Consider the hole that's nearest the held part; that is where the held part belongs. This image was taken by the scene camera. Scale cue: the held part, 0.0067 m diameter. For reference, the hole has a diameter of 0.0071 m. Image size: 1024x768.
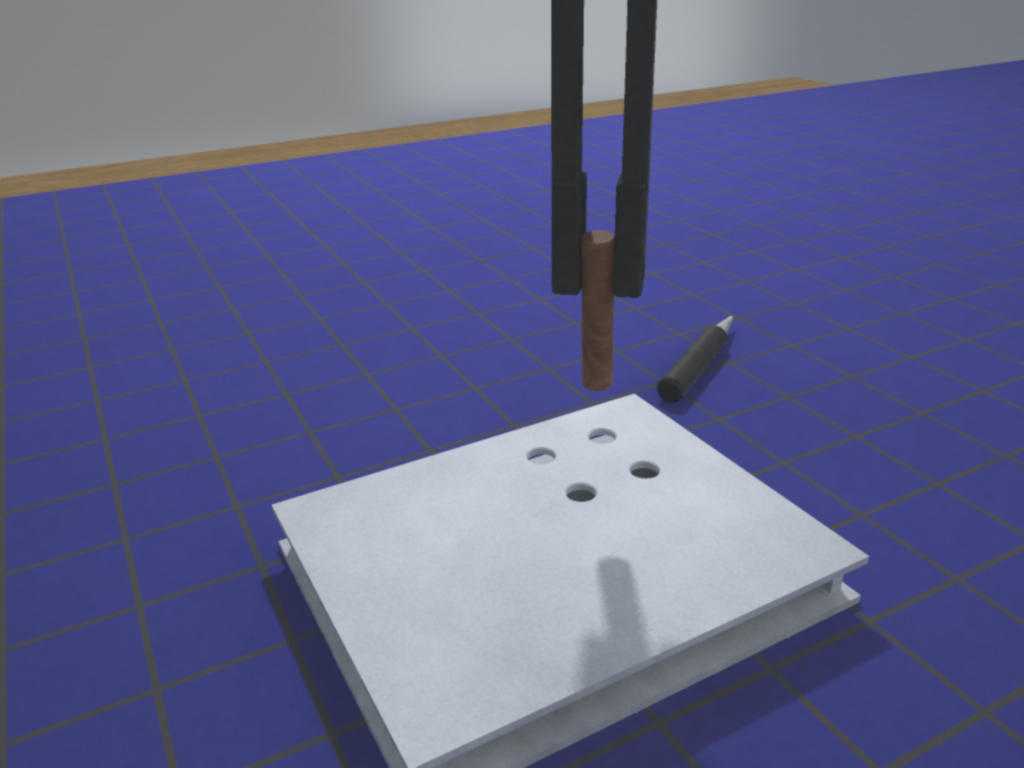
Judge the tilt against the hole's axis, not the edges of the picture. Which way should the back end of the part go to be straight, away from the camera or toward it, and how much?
Away from the camera, 6 degrees.

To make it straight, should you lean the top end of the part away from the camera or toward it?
away

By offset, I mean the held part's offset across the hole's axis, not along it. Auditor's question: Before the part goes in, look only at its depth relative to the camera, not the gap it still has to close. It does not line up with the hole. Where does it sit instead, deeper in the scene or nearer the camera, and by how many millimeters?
Deeper in the scene, 2.7 mm

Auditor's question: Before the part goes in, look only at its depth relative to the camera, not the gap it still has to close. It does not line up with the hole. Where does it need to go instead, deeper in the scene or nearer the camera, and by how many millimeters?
Nearer the camera, 2.7 mm

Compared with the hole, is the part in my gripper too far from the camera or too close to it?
It's too far from the camera.

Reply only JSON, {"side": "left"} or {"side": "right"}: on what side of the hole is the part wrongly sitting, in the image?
{"side": "right"}

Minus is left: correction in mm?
-3.2 mm
